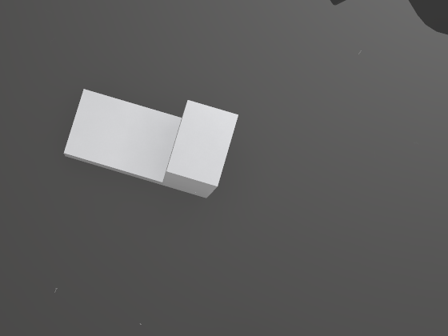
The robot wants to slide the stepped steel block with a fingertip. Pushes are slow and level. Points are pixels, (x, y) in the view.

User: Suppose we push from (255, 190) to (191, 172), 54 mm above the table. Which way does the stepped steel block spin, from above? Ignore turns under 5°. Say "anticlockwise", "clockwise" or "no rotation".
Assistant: clockwise
